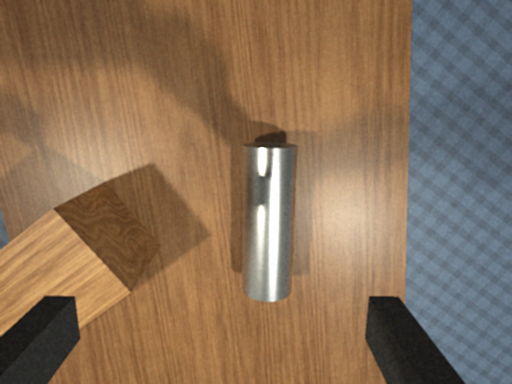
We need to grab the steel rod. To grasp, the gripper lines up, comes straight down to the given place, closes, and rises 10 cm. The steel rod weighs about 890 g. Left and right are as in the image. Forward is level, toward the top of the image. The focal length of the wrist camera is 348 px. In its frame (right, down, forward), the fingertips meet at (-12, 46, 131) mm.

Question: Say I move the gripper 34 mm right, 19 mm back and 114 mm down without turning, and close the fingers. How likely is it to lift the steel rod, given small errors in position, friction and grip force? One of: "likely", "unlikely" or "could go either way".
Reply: unlikely
